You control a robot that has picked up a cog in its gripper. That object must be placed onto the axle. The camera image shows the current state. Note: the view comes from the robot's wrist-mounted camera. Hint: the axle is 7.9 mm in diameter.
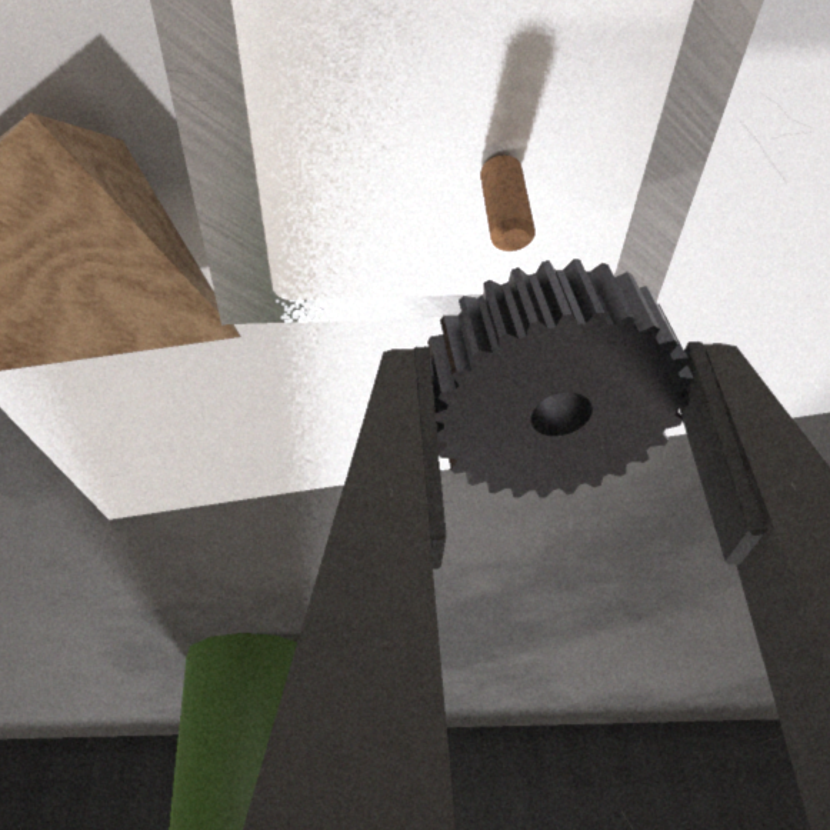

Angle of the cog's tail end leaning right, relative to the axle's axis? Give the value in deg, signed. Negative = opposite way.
5
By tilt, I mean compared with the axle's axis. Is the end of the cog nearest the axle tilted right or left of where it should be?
left
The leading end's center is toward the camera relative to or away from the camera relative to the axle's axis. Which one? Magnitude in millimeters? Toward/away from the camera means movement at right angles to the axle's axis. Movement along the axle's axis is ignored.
toward, 3.6 mm
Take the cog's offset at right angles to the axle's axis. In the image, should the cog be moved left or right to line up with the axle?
Left
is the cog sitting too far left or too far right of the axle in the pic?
too far right
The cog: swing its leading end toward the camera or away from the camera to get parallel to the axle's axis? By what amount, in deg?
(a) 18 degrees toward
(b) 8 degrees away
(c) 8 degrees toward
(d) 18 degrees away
c
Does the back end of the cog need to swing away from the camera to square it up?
Yes
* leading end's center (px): (542, 359)
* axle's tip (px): (514, 240)
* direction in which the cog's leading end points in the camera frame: [-0.06, -0.69, 0.72]
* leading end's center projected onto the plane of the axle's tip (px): (516, 224)
